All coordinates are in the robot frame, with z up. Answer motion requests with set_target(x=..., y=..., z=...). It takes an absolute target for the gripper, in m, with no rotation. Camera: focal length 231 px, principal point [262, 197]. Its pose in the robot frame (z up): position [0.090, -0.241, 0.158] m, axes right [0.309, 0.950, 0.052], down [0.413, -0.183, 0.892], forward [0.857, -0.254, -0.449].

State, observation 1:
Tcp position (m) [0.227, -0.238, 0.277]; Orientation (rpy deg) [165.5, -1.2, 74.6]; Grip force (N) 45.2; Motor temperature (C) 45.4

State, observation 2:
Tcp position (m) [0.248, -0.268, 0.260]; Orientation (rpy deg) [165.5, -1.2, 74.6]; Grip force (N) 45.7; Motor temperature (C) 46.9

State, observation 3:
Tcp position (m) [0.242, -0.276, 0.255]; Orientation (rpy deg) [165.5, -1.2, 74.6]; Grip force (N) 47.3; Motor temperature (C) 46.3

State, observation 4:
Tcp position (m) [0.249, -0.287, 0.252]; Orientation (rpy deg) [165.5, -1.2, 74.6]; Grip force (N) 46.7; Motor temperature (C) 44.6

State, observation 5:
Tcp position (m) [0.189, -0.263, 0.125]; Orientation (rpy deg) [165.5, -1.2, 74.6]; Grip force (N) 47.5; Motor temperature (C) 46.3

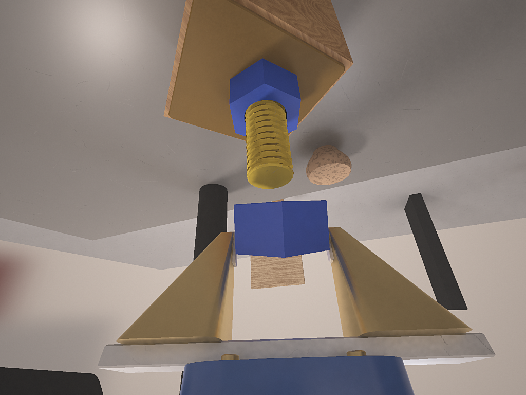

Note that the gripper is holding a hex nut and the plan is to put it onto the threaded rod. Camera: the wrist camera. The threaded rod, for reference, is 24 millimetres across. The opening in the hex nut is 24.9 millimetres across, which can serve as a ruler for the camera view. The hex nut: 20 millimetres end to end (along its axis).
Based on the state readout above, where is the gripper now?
[0.189, -0.263, 0.125]

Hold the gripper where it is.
set_target(x=0.189, y=-0.263, z=0.125)

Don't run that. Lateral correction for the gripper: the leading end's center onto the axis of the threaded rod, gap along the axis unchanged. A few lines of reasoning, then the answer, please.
Now at [0.189, -0.263, 0.125]
Move by [0.001, -0.003, 0.000]
x: 0.189 + 0.001 = 0.190
y: -0.263 - 0.003 = -0.266
z: 0.125 + 0.000 = 0.125
So: set_target(x=0.190, y=-0.266, z=0.125)
